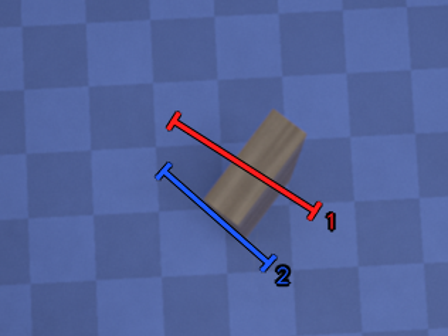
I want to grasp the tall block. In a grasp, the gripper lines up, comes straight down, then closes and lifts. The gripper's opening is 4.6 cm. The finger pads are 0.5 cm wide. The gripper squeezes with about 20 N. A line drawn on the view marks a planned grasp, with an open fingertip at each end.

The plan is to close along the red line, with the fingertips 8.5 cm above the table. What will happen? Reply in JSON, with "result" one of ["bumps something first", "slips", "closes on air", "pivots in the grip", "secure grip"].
{"result": "closes on air"}
